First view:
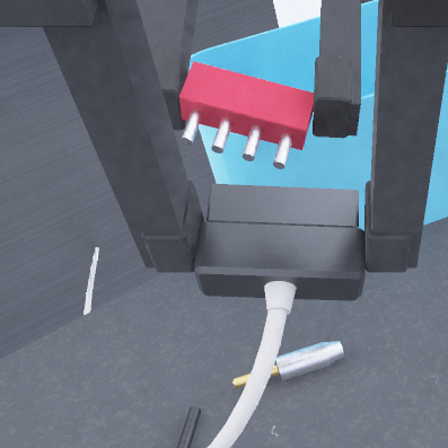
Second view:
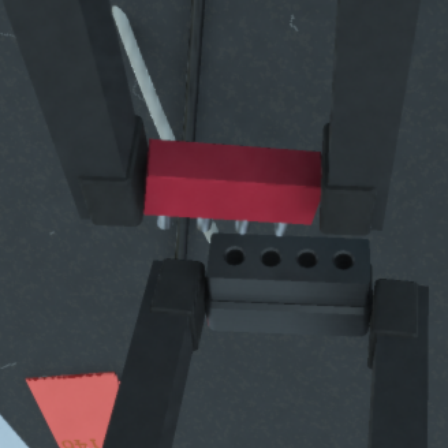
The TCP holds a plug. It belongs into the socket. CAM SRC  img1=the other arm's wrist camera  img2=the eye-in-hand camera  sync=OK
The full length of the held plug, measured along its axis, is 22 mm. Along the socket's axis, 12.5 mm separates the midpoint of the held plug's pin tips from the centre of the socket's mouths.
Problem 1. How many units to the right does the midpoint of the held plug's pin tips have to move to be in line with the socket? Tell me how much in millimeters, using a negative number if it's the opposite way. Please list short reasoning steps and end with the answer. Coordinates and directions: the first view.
Leading end at (232, 153), socket at (285, 199)
Gap along the axis ≈ 12.5 mm
Pushed straight in, it lands at (228, 195)
Its miss has a component of 56.6 px to the left
Scale that way ≈ 4.11 px/mm
Offset = 56.6 / 4.11 = 13.8 mm
So: +13.8
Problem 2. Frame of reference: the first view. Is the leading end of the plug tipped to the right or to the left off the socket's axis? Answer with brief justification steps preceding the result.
Leading end at (232, 153)
20 mm back along its center line: (252, 93)
If it were straight, that would be at (238, 91)
The difference has a component of 13.9 px to the right
At about 3.81 px/mm, that's 13.9 / 3.81 = 3.6 mm
Its tail end leans asin(3.6 / 20) = 10° that way, so its leading end points to the left
So: left
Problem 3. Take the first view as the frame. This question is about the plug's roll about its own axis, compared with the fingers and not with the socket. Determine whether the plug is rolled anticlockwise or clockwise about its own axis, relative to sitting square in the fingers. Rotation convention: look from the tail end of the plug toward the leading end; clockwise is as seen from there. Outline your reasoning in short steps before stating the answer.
Across its leading end, its midline runs from (180, 140) to (284, 166)
Square in the fingers, that would run from (181, 143) to (284, 163)
So it's rolled about 6° anticlockwise
So: anticlockwise
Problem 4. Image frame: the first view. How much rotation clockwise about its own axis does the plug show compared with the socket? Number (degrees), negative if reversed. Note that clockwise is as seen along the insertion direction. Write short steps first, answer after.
Across its leading end, its midline runs from (180, 140) to (284, 166)
Matched to the socket, that would run from (181, 143) to (284, 163)
So it's rolled about 5° anticlockwise
So: -5
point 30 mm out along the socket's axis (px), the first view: (290, 103)
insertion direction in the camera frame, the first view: [-0.01, 0.89, -0.45]
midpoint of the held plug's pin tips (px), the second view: (222, 226)
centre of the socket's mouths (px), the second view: (289, 257)
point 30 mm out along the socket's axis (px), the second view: (289, 177)
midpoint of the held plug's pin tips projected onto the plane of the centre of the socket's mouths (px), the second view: (226, 257)
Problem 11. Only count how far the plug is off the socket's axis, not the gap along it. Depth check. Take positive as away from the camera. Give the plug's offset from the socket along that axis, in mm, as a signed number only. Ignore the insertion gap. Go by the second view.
+1.0
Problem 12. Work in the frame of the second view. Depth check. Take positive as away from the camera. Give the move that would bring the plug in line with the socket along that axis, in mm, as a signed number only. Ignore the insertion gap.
-1.0
